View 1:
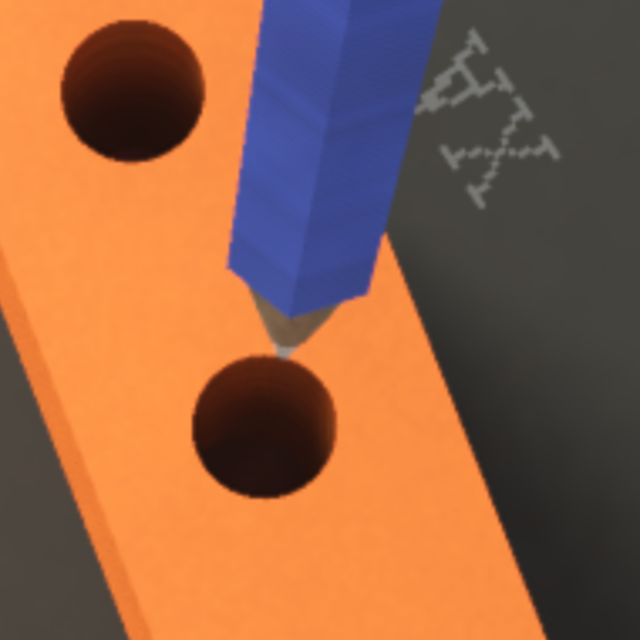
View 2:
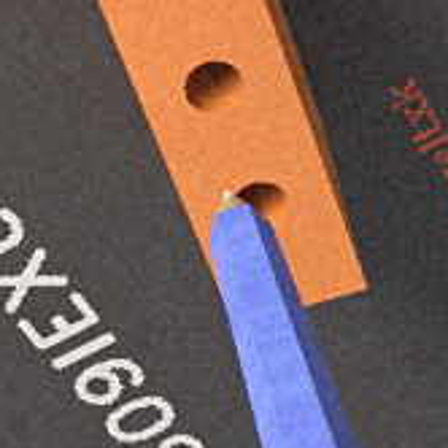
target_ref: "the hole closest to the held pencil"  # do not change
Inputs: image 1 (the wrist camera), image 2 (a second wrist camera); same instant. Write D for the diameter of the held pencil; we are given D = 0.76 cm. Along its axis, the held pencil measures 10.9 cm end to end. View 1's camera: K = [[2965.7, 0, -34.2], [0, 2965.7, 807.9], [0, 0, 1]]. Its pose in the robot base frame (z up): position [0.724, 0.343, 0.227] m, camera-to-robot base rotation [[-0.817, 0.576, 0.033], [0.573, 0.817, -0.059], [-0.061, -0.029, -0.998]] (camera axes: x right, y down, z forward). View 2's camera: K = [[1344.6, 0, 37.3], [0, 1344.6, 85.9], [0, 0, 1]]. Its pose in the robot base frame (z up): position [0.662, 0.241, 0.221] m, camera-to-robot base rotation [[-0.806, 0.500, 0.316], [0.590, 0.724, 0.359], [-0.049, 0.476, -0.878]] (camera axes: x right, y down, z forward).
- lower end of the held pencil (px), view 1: (283, 351)
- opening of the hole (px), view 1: (264, 426)
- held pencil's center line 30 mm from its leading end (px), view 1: (340, 60)
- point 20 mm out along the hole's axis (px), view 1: (279, 366)
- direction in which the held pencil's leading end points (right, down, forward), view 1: [0.03, 0.24, 0.97]
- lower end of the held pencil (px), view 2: (227, 193)
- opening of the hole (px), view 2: (214, 87)
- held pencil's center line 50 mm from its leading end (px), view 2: (292, 393)
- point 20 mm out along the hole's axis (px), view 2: (224, 161)
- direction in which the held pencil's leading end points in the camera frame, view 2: [0.02, -0.28, 0.96]
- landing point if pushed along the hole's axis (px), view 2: (213, 90)
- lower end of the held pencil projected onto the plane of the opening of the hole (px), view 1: (262, 435)
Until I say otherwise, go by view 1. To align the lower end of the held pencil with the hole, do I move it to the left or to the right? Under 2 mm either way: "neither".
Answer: neither
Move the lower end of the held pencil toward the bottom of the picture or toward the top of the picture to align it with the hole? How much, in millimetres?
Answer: up, 0.5 mm
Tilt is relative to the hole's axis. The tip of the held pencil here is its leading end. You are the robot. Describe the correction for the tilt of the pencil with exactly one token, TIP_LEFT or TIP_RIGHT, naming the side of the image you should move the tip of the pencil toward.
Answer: TIP_RIGHT
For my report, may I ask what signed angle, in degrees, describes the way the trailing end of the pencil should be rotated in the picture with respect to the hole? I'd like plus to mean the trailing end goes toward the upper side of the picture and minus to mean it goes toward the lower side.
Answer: -12°
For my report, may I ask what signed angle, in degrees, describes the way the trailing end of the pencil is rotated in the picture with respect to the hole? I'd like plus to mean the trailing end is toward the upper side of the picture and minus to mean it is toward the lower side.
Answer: +12°
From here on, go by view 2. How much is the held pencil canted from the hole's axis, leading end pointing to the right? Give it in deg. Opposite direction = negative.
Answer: -4
